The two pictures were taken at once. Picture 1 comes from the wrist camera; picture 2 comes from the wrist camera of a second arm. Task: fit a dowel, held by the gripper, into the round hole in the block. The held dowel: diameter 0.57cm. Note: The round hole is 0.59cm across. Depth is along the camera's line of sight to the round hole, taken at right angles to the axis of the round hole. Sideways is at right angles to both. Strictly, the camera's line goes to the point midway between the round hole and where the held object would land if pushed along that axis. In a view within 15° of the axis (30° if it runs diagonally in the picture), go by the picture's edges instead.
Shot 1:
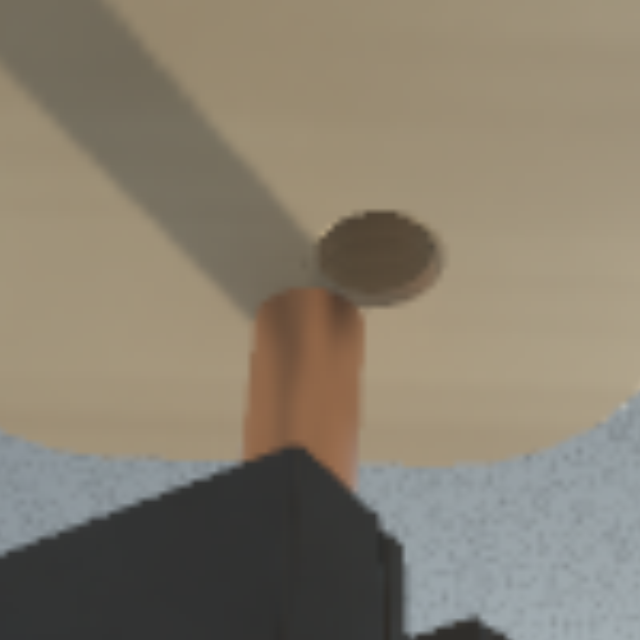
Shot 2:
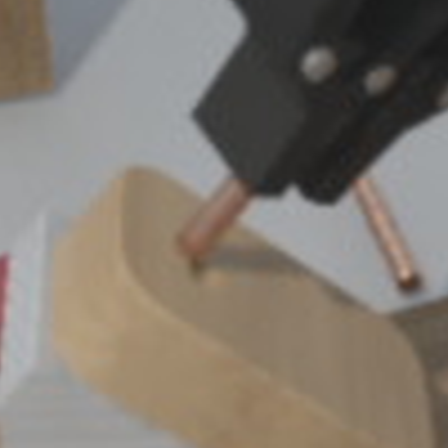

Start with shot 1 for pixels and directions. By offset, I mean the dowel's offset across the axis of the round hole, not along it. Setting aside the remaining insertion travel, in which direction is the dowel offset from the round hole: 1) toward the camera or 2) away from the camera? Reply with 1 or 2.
2

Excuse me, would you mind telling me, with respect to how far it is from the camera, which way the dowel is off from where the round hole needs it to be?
Too far from the camera

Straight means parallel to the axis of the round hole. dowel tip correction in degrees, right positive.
-6

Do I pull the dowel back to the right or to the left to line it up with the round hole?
right

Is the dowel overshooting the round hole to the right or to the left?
left
